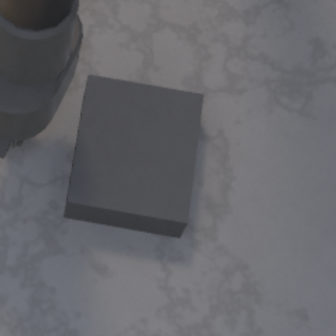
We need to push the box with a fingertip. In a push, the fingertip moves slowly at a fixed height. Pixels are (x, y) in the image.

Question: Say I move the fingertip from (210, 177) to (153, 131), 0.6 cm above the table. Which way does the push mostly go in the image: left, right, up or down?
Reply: left

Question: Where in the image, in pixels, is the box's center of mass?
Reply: (133, 155)

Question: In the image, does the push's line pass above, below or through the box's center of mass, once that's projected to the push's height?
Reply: Above it

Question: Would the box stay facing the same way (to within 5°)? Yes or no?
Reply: No
